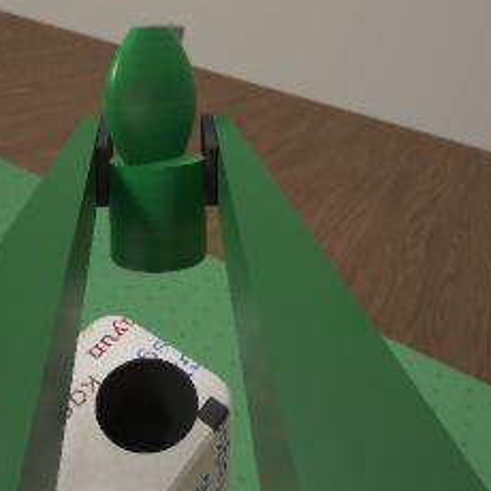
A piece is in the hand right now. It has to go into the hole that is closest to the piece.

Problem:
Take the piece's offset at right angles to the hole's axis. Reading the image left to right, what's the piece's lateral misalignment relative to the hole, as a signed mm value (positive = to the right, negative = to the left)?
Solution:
+3 mm

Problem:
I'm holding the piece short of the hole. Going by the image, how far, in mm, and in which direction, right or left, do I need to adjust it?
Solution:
3 mm, left

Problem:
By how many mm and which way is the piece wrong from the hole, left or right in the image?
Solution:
3 mm right

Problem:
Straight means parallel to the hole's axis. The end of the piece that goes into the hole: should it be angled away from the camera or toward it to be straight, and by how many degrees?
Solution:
Away from the camera, 20°

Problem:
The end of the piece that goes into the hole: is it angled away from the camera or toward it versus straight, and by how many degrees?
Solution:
Toward the camera, 20°

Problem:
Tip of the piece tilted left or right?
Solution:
Right

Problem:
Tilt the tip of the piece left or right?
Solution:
Left

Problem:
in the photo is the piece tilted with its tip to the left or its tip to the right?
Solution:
right

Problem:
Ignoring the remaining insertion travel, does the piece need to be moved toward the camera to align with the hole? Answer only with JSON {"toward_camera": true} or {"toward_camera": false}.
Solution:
{"toward_camera": true}

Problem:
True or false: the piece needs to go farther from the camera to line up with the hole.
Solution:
False
